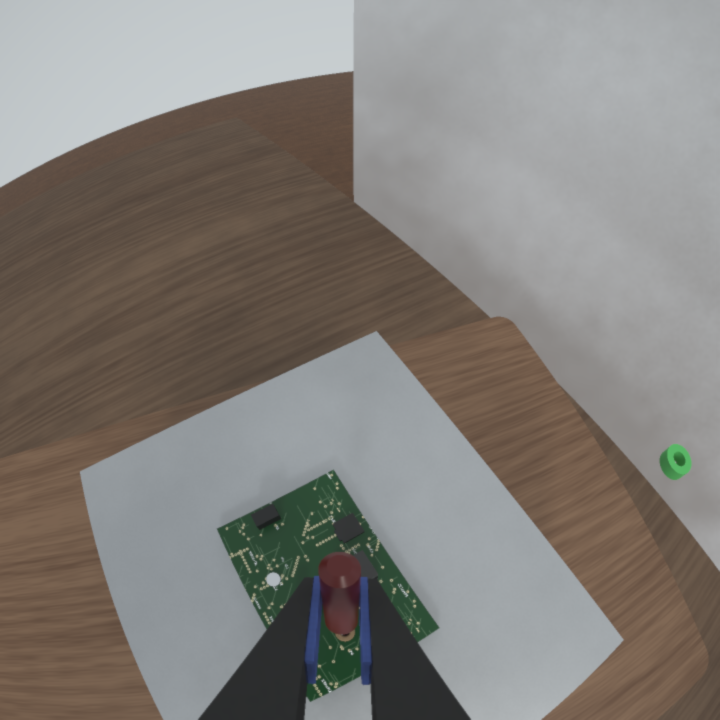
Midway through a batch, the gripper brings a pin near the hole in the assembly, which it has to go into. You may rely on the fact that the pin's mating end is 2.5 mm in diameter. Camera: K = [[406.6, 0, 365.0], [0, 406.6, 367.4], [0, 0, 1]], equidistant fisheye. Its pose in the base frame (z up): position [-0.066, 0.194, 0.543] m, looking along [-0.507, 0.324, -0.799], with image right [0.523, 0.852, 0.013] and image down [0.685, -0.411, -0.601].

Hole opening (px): [344, 632]
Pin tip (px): [341, 634]
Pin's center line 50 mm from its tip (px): [339, 566]
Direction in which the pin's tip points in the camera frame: [-0.04, 0.83, 0.55]
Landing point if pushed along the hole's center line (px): [342, 634]
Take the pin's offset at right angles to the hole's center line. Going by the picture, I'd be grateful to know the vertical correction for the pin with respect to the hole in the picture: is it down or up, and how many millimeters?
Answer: Up, 0.9 mm
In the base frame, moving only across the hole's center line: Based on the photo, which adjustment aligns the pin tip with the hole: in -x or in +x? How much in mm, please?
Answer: -x, 0.3 mm
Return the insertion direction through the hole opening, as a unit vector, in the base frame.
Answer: [0.00, 0.00, -1.00]
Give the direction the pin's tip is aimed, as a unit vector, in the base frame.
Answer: [0.27, -0.19, -0.94]
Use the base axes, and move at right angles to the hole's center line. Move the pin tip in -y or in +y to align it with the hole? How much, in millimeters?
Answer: +y, 1.2 mm
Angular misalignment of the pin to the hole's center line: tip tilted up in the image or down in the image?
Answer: Down
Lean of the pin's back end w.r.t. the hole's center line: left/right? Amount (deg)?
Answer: Right, 1.3°
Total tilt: 19.3°
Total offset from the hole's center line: 1.2 mm
